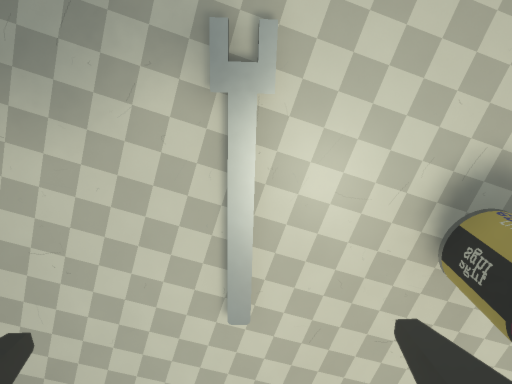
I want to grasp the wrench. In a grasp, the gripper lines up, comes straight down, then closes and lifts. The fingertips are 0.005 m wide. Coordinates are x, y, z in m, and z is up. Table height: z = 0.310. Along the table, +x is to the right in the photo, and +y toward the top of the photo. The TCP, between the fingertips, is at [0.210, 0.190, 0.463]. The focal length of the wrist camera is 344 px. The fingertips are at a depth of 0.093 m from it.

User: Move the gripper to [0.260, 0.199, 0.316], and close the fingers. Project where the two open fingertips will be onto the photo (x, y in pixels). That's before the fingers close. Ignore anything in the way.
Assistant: [234, 165] and [379, 161]

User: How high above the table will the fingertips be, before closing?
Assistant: 0.006 m

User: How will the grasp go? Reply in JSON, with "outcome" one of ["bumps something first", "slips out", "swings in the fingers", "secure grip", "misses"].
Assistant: {"outcome": "bumps something first"}

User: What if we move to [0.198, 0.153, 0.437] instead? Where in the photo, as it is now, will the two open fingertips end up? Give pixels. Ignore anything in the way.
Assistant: [61, 366] and [321, 356]

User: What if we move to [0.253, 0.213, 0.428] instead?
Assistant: [203, 208] and [483, 200]

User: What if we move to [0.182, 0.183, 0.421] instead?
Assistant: [23, 275] and [276, 267]
